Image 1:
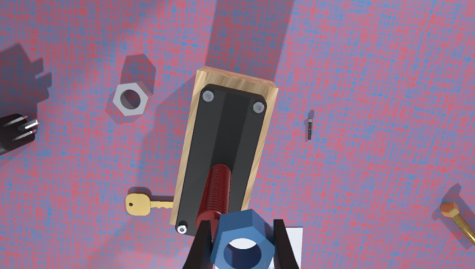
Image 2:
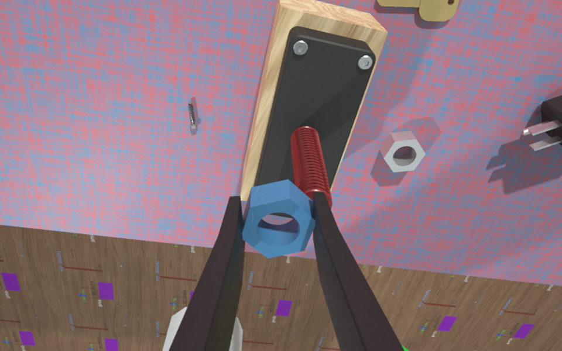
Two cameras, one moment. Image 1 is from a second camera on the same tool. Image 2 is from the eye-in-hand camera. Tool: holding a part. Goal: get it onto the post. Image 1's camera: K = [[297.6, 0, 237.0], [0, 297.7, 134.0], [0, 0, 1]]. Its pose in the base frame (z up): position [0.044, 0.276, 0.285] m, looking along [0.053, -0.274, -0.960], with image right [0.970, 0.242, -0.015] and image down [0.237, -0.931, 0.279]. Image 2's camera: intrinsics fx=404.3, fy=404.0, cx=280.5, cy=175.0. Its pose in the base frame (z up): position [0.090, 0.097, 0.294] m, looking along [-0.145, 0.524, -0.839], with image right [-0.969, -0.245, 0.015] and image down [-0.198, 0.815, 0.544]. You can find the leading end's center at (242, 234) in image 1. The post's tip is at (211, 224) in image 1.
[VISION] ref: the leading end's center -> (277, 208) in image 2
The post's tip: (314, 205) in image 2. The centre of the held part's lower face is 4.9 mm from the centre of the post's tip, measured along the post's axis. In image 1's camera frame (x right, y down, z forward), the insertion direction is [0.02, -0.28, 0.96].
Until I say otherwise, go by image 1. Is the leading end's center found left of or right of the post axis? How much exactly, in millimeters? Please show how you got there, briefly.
Leading end at (242, 234), post at (211, 224)
Gap along the axis ≈ 4.9 mm
Pushed straight on, it lands at (242, 228)
Its miss has a component of 31.9 px right
Scale that way ≈ 2.06 px/mm
Offset = 31.9 / 2.06 = 15.5 mm
Answer: 15.5 mm right
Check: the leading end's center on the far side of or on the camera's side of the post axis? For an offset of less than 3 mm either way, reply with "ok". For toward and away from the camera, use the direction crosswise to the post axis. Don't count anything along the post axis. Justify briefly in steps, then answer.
Image 1: leading end at (242, 234), post at (211, 224)
Image 2: leading end at (277, 208), post at (314, 205)
Let g be the gap along the axis, d the offset away from image 1's camera, and s the offset to the right in image 1
s ≈ 15.5 mm
In image 1 it looks 2.0 mm out along the axis: 0.55 g + 0.83 d - 0.08 s = 2.0
In image 2 it looks -0.4 mm out along the axis: 0.61 g - 0.77 d - 0.19 s = -0.4
Solving: g = 5.0 mm, d = 0.6 mm
Answer: ok
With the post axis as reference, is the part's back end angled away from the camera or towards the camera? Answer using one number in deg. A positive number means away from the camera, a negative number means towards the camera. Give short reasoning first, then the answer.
Leading end at (242, 234)
10 mm back along its center line: (242, 248)
If it were straight, that would be at (242, 248)
The difference has a component of 0.7 px away from the camera
At about 1.95 px/mm, that's 0.7 / 1.95 = 0.4 mm
Its back end leans asin(0.4 / 10) = 2° that way, so its leading end points towards the camera
Answer: 2
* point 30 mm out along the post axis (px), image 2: (321, 255)
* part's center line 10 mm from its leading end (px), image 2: (278, 224)
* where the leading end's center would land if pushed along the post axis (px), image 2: (277, 201)
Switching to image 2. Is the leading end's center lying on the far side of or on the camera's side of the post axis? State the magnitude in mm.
3.2 mm to the camera's side
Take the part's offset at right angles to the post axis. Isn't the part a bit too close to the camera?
Yes
